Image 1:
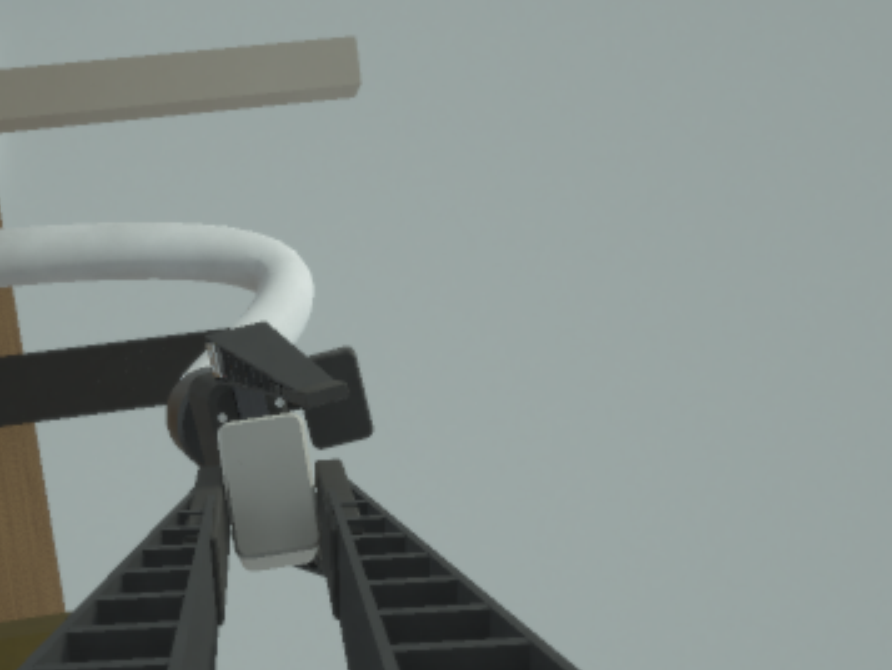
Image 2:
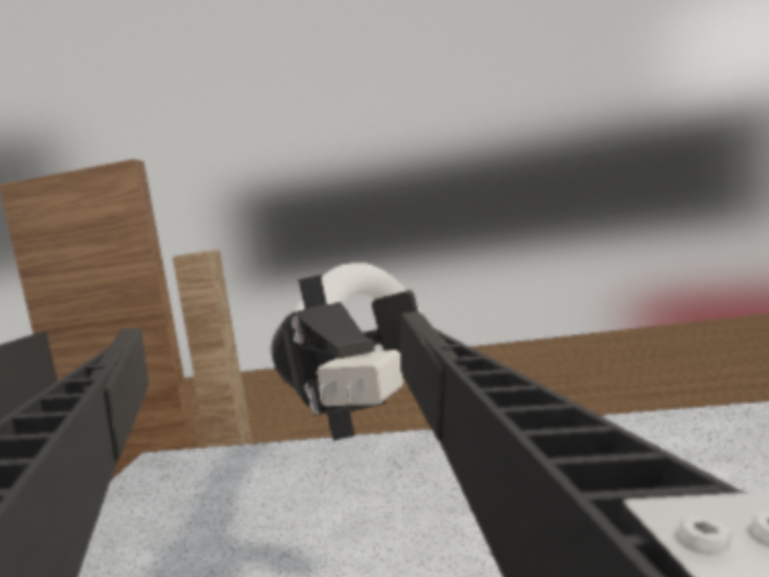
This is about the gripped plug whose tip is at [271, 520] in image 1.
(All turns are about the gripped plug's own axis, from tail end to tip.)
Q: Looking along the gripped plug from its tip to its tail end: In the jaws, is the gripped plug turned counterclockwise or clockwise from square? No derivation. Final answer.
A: clockwise

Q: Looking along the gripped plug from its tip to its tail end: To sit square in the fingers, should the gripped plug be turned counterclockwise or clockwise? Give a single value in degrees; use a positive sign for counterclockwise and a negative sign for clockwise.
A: 6
